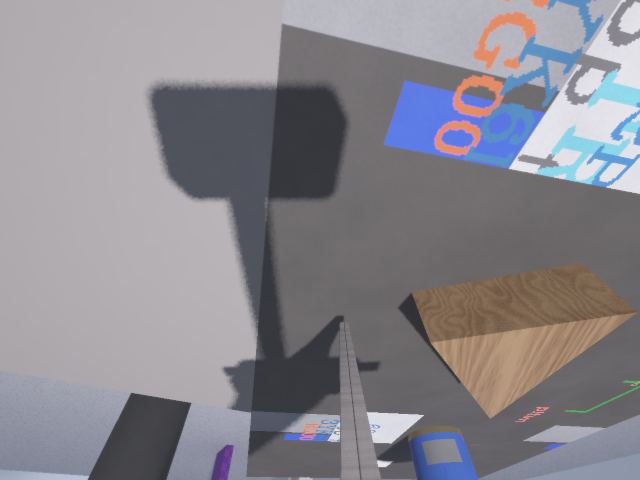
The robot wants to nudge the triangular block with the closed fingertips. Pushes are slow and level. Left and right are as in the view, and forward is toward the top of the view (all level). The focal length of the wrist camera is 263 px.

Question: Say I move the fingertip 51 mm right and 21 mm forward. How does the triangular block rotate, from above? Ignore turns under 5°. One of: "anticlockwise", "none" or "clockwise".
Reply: clockwise

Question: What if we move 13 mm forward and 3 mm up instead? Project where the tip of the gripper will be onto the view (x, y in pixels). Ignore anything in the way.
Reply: [345, 313]
